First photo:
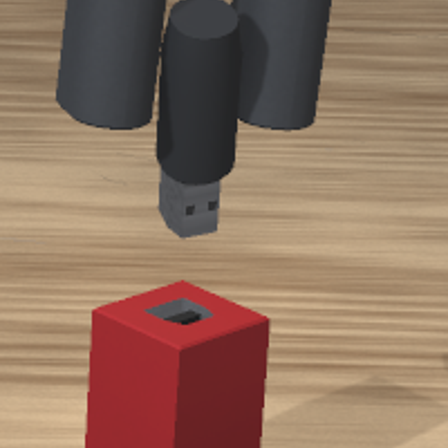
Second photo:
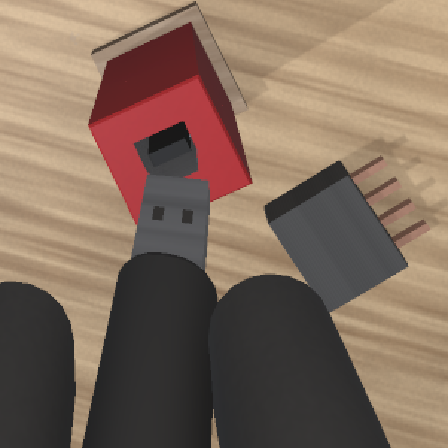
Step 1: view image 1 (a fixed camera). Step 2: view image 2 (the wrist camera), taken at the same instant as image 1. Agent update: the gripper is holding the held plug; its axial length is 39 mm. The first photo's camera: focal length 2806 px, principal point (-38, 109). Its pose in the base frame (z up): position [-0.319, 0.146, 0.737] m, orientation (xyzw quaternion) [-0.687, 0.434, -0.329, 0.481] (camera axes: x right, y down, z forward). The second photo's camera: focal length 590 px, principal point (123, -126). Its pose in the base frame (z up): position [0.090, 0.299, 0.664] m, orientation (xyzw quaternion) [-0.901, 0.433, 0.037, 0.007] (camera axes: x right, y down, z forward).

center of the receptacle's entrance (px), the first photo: (181, 312)
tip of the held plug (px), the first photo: (191, 220)
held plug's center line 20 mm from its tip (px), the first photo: (197, 118)
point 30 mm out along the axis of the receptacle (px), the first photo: (193, 125)
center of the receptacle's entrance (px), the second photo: (169, 155)
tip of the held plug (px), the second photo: (179, 196)
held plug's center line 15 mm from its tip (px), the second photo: (164, 315)
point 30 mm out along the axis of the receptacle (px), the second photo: (170, 297)
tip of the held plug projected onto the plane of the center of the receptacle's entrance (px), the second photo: (177, 145)
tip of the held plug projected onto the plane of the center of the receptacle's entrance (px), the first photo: (185, 307)

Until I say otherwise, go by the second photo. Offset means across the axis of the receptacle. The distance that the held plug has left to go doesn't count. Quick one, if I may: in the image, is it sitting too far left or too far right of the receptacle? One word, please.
right

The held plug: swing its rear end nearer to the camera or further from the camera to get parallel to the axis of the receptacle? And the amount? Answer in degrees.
20° nearer

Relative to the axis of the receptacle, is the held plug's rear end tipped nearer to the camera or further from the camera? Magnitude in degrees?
20° further

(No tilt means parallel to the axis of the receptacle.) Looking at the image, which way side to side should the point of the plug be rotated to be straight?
Left

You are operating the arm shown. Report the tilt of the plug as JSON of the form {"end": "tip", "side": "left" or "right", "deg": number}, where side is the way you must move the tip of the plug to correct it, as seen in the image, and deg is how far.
{"end": "tip", "side": "left", "deg": 8}

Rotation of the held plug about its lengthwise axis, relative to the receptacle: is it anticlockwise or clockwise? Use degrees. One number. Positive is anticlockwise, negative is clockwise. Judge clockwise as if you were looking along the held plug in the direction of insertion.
-25

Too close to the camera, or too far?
Too close.
